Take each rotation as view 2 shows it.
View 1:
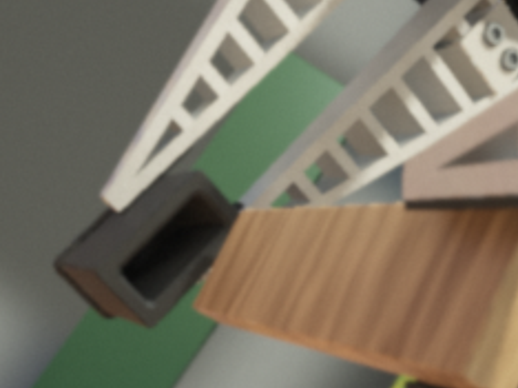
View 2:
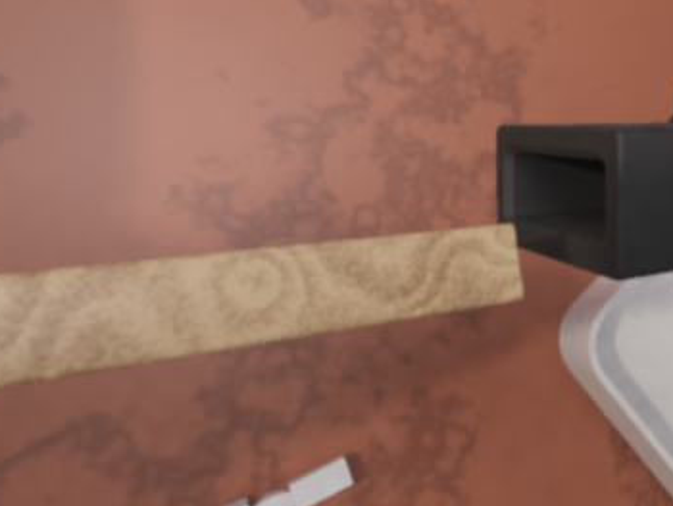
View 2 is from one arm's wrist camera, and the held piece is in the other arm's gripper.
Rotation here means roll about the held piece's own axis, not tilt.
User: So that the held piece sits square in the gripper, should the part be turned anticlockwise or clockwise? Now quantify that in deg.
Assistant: 29 degrees anticlockwise
